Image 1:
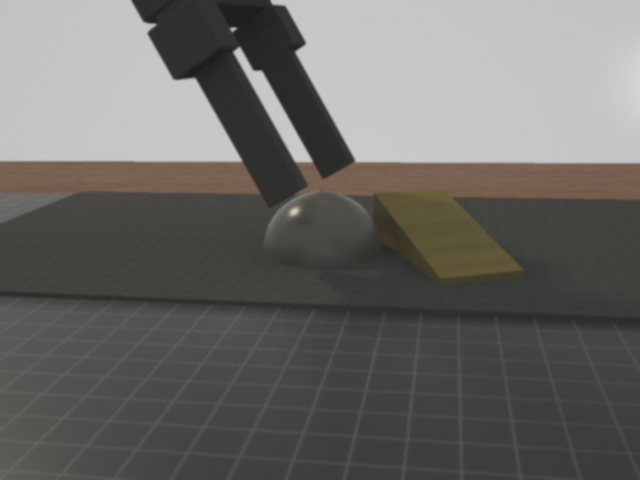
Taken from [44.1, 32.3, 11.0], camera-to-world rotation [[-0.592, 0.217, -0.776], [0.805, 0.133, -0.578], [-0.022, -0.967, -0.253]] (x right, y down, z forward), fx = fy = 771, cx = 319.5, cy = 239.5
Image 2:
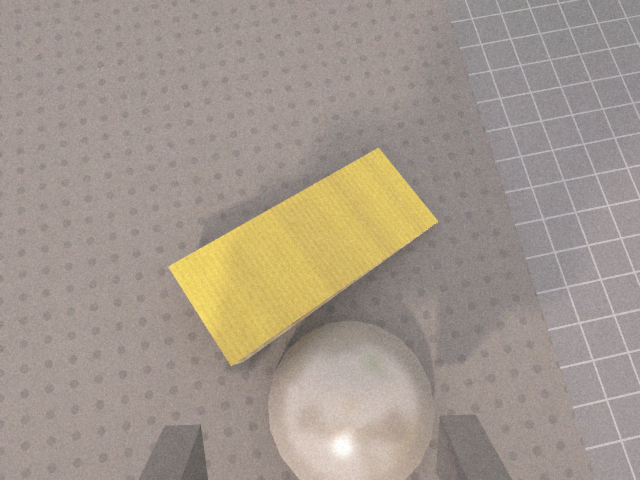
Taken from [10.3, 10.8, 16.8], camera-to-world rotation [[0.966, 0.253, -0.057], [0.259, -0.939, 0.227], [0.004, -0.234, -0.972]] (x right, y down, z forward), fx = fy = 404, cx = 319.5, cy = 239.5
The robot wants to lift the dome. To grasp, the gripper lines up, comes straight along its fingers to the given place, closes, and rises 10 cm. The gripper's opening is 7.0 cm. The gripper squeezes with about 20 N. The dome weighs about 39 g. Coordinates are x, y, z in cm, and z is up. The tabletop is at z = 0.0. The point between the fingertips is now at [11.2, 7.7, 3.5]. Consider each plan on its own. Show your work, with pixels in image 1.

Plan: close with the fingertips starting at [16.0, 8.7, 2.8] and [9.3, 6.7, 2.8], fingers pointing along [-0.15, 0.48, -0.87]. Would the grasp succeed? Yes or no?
Open fingertips: [274, 213] and [321, 187]
Their height above the table: 2.8 cm
Way in: clear.
The fingers overlap it by 0.2 cm from their tips.
They meet a corner or a slope.
That's too steep for friction to hold.
Answer: No

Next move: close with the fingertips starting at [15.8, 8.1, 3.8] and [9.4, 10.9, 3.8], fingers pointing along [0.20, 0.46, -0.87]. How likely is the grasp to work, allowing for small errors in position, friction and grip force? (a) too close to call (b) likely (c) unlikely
Open fingertips: [267, 190] and [384, 175]
Their height above the table: 3.8 cm
Way in: clear.
Between the pads: nothing. They close 0.2 cm short of it.
Answer: c

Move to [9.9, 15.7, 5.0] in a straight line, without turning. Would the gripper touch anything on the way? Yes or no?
Path of the gripper's tip: [316, 182] to [462, 162]
Height above the table: 3.5 cm to 5.0 cm
Nothing is in the way.
Answer: No
